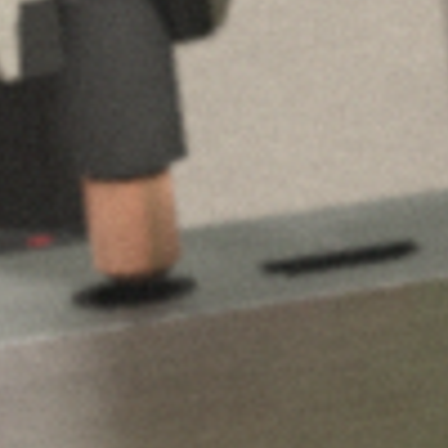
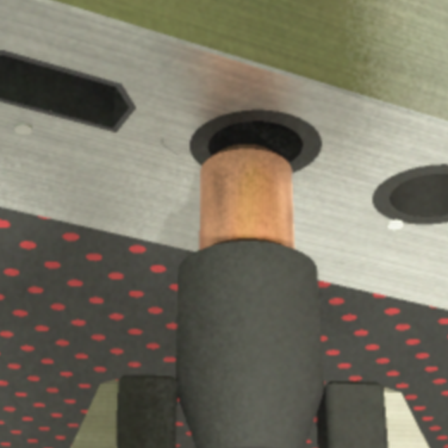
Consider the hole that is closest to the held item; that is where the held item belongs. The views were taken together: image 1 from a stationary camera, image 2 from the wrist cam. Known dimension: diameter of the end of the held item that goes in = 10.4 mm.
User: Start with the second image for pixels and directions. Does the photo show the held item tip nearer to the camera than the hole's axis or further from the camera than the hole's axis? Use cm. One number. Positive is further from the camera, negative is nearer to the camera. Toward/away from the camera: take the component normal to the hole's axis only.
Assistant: -0.01

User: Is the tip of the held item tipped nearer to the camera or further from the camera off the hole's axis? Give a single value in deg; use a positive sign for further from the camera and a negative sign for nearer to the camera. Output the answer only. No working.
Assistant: 0
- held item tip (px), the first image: (140, 273)
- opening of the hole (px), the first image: (134, 292)
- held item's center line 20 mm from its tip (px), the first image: (118, 111)
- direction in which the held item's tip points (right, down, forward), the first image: [0.08, 0.95, 0.29]
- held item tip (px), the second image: (245, 161)
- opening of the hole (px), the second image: (255, 146)
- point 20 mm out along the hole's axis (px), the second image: (258, 307)
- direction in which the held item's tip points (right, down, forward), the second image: [0.02, -0.85, 0.52]
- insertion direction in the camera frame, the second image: [0.02, -0.85, 0.52]
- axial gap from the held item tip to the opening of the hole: 0.20 cm
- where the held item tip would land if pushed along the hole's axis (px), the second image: (245, 146)
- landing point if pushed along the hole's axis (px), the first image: (142, 290)
